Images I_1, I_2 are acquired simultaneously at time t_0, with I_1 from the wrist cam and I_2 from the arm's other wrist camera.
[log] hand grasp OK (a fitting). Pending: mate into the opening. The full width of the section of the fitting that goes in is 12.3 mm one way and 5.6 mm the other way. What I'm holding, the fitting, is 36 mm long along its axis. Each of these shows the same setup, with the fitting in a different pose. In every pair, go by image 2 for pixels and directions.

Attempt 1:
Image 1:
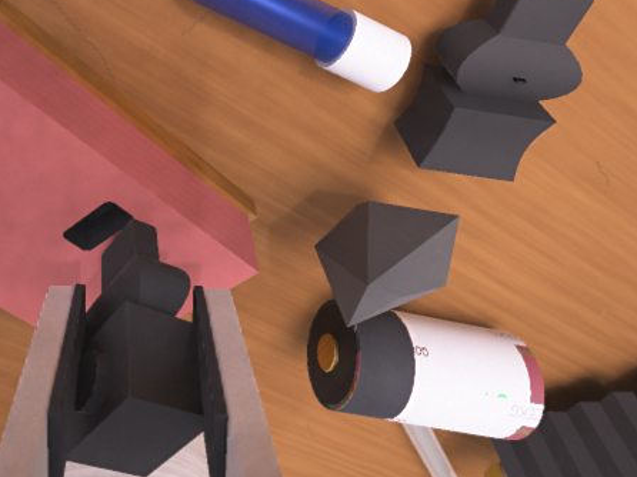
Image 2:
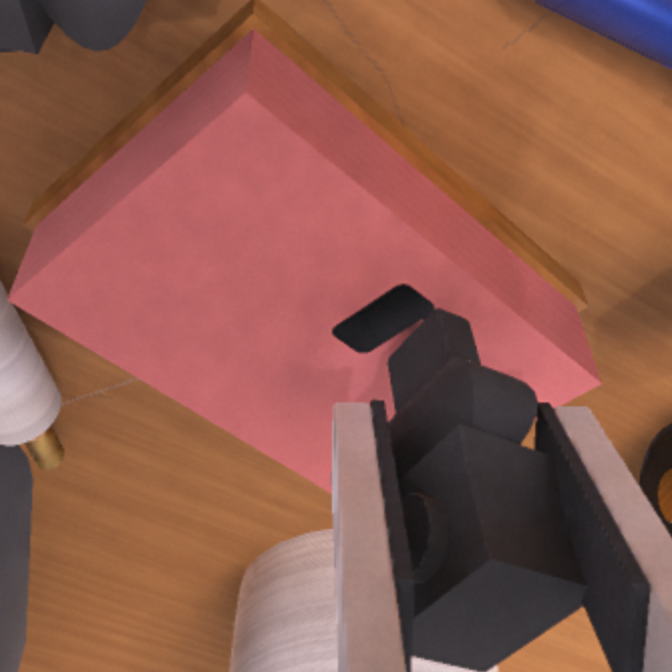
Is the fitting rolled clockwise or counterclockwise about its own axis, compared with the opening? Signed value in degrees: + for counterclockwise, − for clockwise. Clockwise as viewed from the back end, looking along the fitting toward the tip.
14

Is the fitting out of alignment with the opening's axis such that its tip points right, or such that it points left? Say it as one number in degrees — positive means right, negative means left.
-3

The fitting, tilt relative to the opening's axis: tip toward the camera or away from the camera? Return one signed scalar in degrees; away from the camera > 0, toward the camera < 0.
-1
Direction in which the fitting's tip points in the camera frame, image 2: [-0.05, -0.57, 0.82]
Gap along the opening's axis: 2.5 mm

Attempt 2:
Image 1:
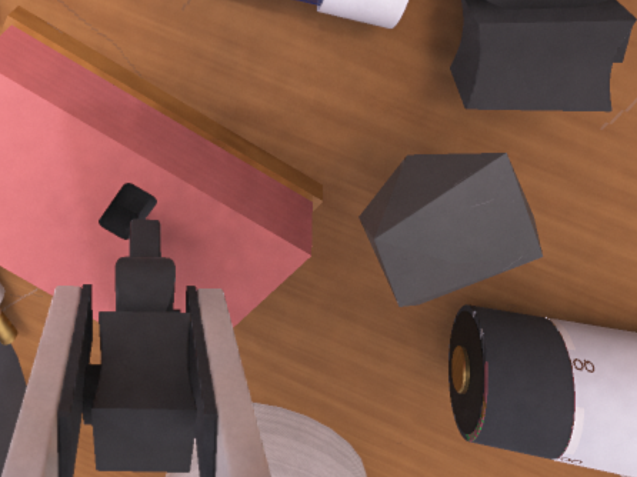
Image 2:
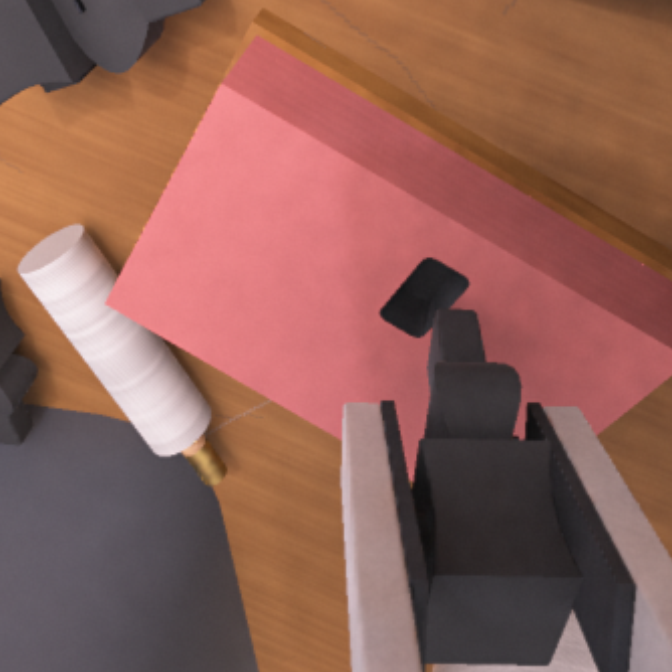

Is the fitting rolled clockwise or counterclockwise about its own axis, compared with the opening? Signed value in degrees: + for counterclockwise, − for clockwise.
26

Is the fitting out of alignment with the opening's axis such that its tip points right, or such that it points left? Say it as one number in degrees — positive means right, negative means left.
-14

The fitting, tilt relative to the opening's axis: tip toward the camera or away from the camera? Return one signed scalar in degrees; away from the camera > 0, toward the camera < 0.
-5
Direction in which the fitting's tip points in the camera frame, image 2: [0.02, -0.59, 0.81]
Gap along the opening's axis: 3.3 mm

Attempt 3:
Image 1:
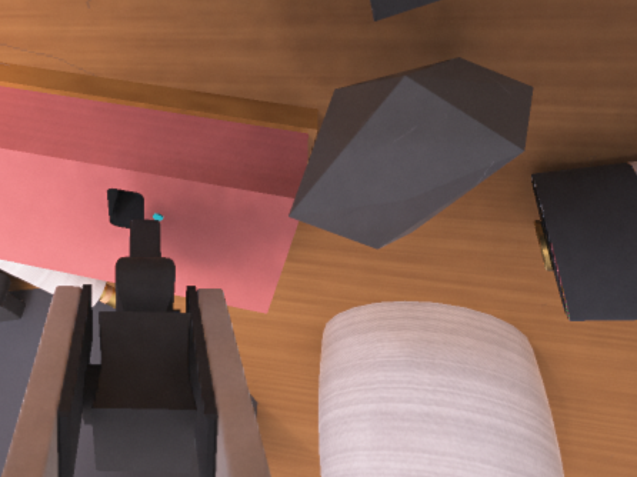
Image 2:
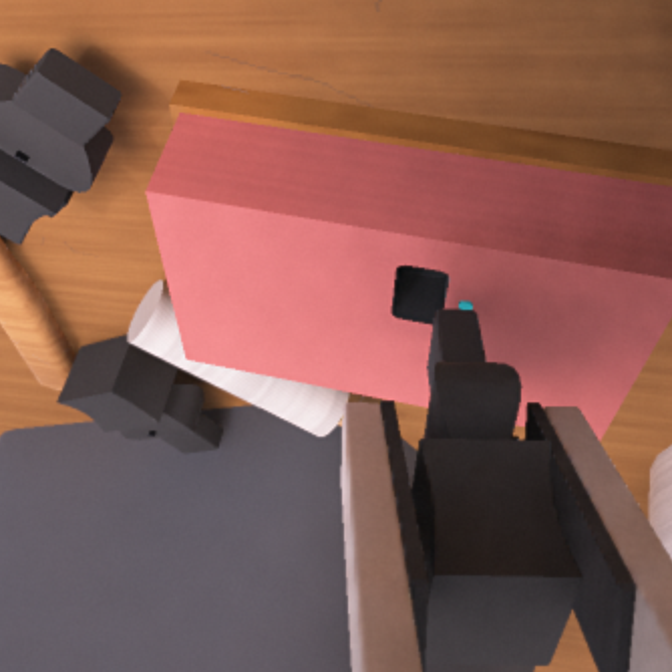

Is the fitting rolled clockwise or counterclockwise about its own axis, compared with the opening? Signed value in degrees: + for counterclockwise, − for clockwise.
0

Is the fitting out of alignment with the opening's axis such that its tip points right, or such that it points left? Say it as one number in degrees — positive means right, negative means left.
-12

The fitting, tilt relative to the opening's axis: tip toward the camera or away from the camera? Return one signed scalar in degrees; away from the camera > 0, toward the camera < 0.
10
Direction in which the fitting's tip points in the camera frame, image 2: [0.02, -0.59, 0.81]
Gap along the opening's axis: 5.6 mm

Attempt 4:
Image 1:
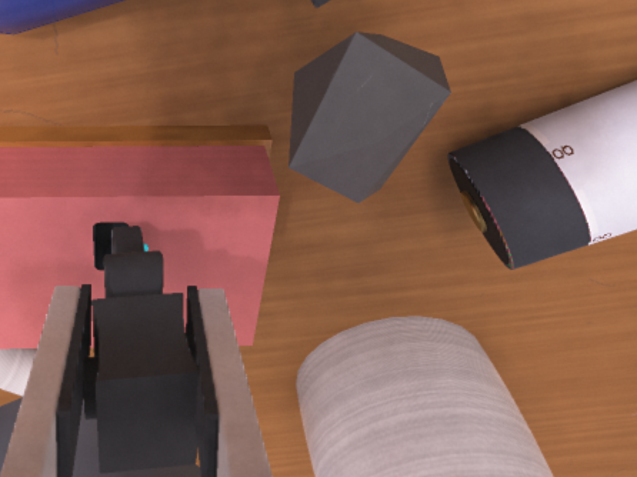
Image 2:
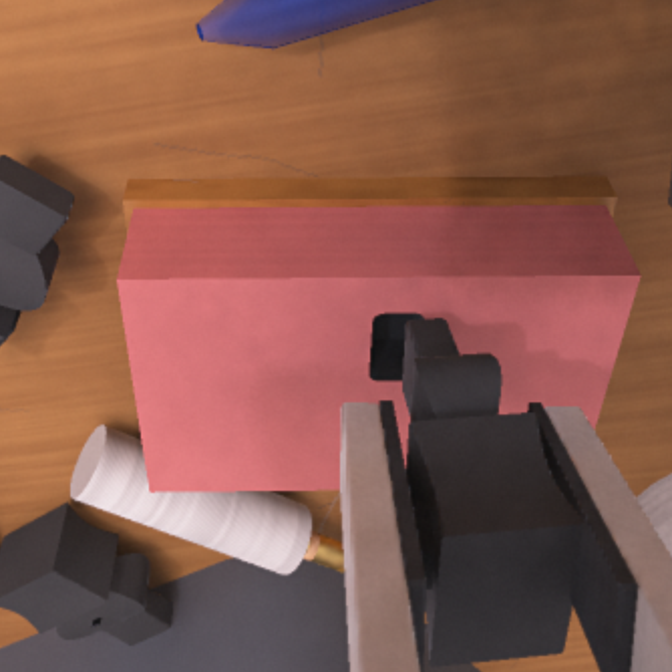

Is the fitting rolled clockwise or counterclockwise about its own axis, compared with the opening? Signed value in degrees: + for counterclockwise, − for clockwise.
0

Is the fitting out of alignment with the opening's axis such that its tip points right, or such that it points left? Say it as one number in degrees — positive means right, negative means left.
-6

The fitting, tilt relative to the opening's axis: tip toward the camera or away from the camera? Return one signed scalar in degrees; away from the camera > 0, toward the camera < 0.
7
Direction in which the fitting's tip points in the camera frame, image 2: [-0.10, -0.43, 0.90]
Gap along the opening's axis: 4.3 mm

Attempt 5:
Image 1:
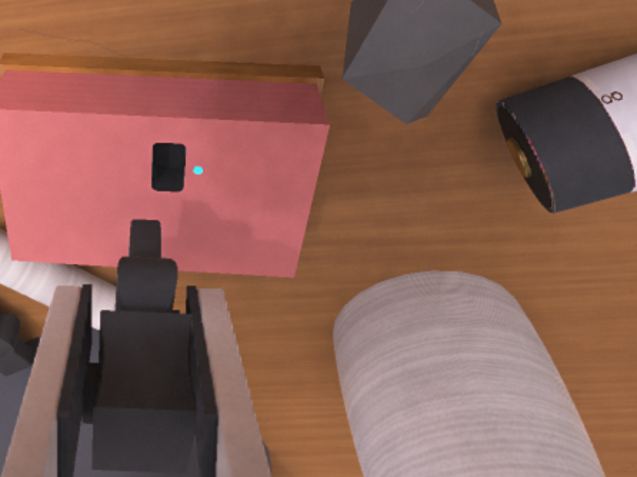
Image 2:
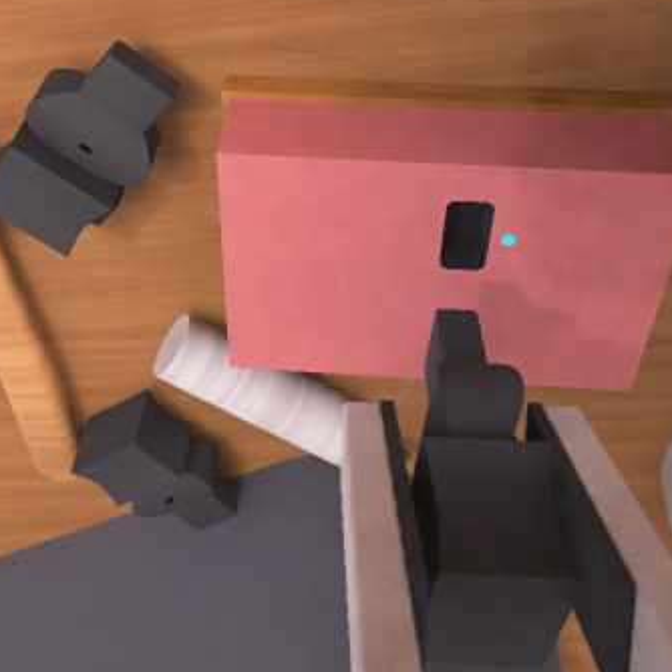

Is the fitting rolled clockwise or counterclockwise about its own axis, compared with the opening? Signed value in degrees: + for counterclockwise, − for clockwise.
-3

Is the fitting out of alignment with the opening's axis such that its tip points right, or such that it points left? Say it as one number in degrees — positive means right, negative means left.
-3

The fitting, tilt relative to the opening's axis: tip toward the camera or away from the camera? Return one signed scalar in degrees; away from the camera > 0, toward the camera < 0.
-3
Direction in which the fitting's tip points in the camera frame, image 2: [0.02, -0.59, 0.81]
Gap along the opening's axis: 21.0 mm

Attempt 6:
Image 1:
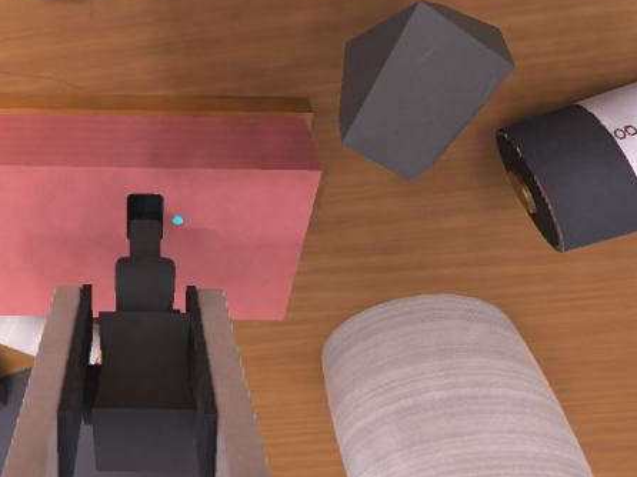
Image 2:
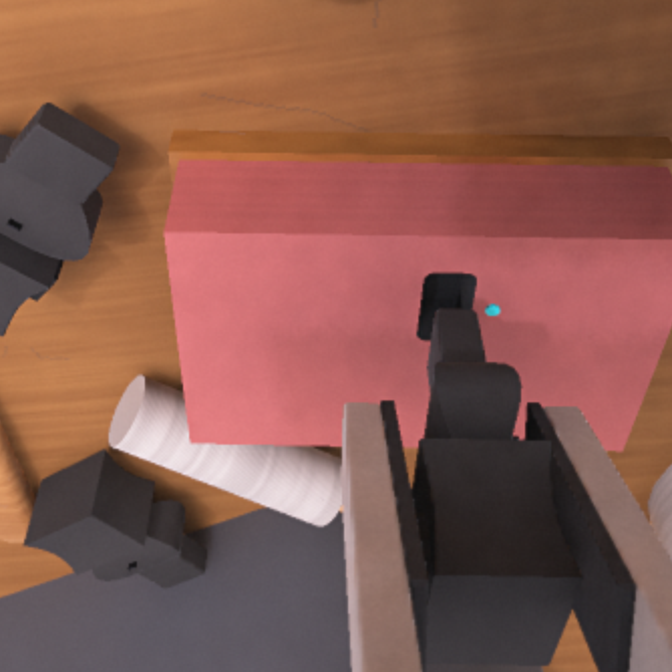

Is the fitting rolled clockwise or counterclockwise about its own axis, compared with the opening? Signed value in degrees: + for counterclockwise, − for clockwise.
0

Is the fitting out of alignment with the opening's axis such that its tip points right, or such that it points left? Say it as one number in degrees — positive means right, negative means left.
0

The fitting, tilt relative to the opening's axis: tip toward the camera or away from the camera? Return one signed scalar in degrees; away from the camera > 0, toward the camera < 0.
0
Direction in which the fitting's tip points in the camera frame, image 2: [0.02, -0.59, 0.81]
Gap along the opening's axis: 5.3 mm
